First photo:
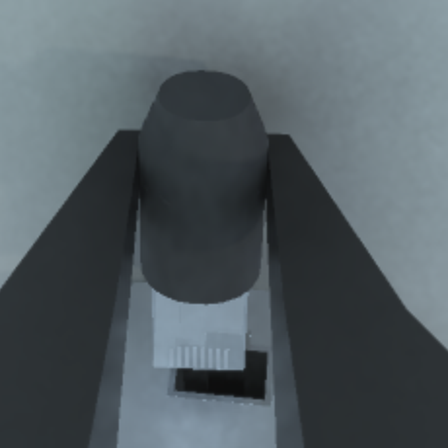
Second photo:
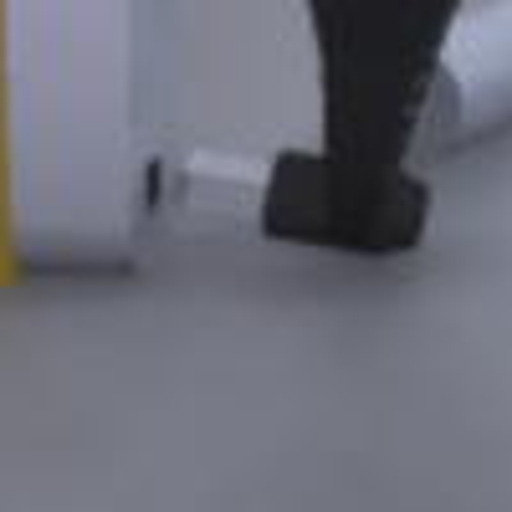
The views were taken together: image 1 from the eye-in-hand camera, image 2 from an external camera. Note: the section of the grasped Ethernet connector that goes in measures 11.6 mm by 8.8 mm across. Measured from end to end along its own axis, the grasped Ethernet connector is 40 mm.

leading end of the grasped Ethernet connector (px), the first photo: [198, 349]
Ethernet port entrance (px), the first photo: [221, 371]
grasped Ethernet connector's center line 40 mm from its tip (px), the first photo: [204, 96]
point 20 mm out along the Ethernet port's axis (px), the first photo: [218, 278]
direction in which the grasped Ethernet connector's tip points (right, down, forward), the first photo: [0.00, 0.88, 0.47]
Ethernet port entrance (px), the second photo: [152, 182]
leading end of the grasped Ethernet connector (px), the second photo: [183, 178]
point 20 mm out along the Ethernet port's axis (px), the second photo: [272, 181]
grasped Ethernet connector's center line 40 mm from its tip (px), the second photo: [422, 217]
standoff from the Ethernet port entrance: 4.6 mm
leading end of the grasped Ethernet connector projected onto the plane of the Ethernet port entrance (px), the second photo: [156, 179]
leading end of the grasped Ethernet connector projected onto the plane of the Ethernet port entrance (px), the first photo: [199, 369]
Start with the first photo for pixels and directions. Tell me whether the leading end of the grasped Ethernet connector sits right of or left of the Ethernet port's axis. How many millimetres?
left, 2.9 mm
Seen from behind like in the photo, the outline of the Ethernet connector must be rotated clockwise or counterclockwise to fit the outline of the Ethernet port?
clockwise
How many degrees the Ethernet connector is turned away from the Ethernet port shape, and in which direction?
6° counterclockwise
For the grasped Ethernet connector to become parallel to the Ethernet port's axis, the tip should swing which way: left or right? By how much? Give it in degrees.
right, 3°
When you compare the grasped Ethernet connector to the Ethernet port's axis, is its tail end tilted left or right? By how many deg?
right, 3°
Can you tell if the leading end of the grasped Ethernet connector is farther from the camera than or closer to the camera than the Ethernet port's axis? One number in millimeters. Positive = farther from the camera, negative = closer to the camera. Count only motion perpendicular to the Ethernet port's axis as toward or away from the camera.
0.4
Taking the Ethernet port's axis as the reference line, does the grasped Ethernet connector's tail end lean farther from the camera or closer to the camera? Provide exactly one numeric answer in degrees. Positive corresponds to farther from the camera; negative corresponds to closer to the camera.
9
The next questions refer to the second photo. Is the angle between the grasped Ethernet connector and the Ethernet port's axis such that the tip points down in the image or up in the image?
up
